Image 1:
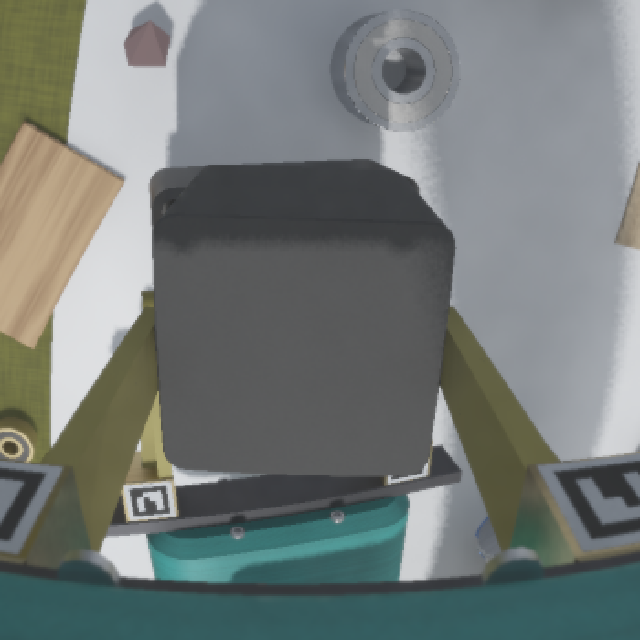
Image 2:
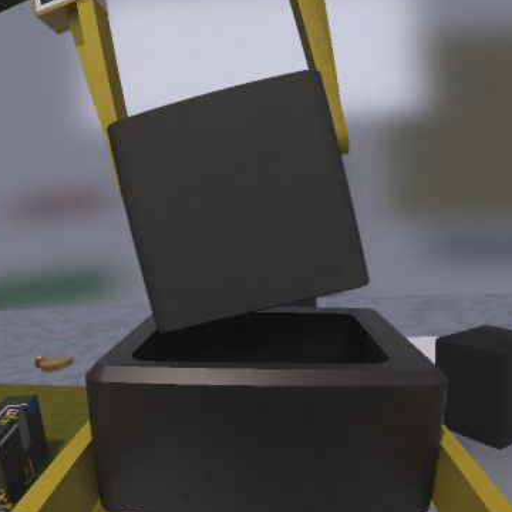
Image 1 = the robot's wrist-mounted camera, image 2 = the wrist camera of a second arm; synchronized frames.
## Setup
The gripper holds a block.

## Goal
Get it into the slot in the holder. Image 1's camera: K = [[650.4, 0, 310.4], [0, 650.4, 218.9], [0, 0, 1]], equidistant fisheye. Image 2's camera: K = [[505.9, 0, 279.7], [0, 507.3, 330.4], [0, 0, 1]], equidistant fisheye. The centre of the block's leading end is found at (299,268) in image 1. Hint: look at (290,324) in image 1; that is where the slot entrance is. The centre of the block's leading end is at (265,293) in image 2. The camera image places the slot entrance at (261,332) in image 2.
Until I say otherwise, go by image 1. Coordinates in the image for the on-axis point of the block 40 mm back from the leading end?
(299,337)

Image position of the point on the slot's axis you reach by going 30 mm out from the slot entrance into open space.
(322,377)

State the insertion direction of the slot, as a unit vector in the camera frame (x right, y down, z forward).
[-0.26, -0.25, 0.93]

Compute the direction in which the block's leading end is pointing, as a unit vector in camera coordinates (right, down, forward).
[-0.02, -0.25, 0.97]

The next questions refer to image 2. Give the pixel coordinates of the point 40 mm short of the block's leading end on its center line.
(230,148)

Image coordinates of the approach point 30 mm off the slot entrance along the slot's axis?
(262,203)

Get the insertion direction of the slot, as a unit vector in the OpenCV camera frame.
[-0.02, 0.98, 0.22]

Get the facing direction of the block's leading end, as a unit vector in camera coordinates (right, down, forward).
[0.23, 0.95, 0.21]

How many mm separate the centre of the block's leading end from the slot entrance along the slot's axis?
7 mm

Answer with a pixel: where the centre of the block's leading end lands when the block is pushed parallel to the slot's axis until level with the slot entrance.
(265,317)

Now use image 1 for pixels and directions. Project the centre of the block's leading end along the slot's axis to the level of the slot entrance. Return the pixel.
(293,260)

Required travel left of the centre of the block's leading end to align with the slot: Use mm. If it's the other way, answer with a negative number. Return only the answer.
1

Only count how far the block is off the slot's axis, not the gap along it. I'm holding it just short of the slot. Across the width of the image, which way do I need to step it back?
To the left.

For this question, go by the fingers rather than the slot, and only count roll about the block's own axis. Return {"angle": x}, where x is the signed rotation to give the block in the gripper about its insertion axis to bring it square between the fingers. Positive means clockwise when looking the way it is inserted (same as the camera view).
{"angle": -2}

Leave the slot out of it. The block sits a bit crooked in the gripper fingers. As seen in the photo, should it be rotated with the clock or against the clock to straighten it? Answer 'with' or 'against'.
against

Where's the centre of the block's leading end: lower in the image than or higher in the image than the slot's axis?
Higher

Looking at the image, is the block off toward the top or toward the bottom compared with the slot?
It's off toward the top of the image.

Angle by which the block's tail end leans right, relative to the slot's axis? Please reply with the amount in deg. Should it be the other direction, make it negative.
-14

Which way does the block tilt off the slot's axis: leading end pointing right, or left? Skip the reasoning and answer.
Right

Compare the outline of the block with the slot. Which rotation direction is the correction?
Counterclockwise

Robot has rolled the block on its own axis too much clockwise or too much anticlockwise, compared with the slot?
clockwise

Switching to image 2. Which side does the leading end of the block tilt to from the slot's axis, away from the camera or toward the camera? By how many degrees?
Toward, 1°

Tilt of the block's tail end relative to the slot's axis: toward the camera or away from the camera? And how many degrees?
Away, 1°
